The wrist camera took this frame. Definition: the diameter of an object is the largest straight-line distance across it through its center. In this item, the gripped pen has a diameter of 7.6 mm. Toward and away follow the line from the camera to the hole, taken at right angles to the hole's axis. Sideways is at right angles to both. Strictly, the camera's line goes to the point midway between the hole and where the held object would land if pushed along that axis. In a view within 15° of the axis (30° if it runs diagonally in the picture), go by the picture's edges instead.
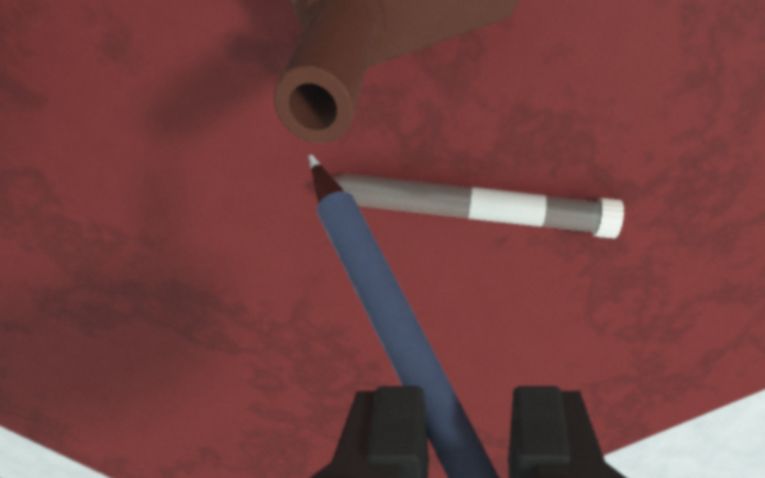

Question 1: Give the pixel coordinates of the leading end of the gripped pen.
(310, 156)
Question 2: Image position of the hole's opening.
(313, 107)
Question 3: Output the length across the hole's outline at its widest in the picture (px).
52
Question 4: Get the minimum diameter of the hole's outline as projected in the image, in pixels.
43
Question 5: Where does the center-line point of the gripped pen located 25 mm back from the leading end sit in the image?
(360, 255)
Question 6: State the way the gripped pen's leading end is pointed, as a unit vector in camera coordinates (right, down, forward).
[-0.45, -0.84, 0.31]
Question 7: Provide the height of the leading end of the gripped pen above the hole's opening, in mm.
4
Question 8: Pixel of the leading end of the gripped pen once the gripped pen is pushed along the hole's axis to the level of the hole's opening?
(314, 146)
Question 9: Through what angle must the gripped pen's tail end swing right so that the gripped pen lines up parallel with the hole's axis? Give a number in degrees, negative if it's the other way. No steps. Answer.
-34.0
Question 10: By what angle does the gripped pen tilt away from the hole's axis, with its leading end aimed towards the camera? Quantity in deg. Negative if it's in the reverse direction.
+6.8
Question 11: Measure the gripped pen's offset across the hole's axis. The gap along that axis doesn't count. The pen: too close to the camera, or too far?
Too far
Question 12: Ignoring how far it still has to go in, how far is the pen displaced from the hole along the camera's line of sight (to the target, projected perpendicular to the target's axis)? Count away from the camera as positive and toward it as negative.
+8 mm
